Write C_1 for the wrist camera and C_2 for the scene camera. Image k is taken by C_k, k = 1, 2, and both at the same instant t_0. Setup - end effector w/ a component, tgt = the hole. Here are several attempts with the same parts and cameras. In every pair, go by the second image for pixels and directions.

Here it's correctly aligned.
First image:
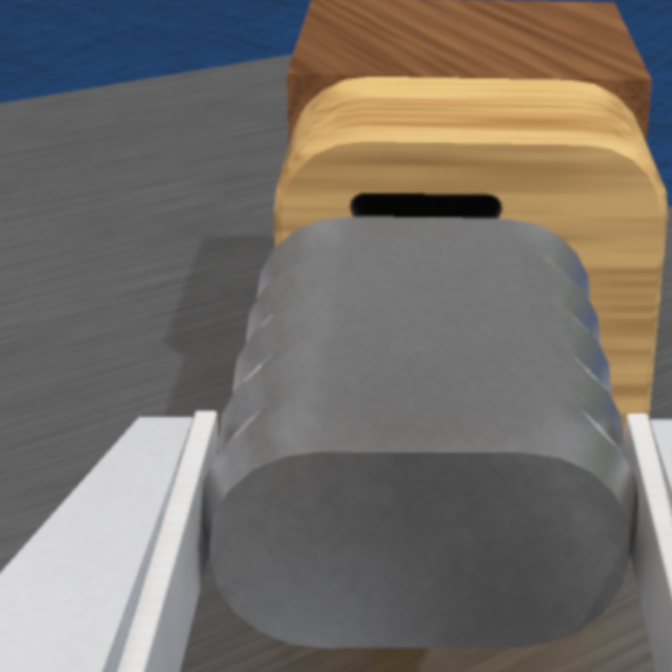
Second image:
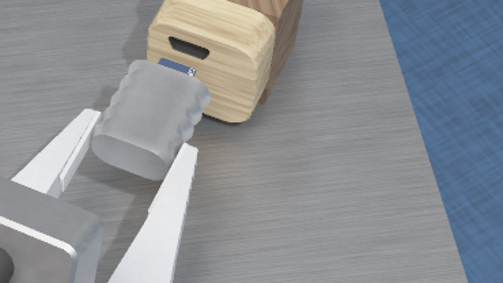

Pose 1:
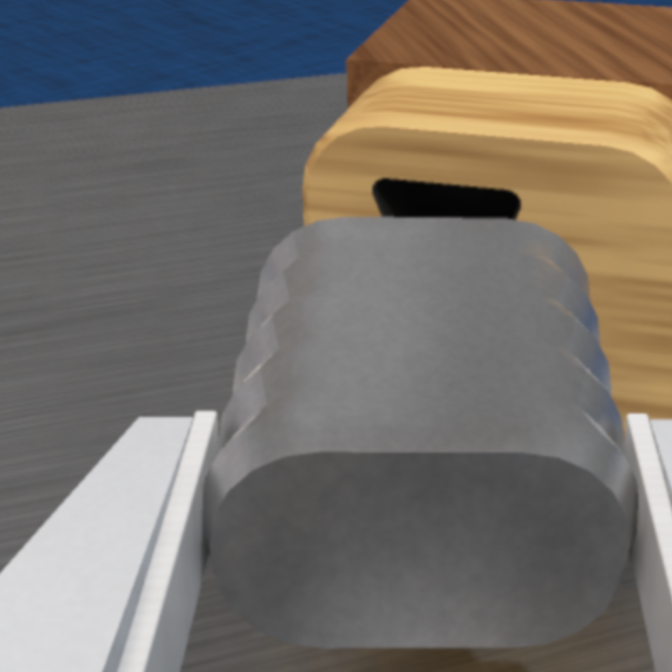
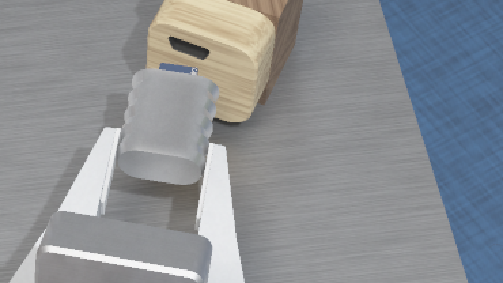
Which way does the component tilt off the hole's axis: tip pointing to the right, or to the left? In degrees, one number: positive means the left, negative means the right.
+14

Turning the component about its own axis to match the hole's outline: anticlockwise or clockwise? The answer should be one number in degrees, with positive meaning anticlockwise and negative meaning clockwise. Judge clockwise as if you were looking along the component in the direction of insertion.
+1

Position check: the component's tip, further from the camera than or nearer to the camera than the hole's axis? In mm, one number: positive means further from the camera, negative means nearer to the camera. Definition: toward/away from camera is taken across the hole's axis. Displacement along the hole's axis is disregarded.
+1.9
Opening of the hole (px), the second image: (188, 48)
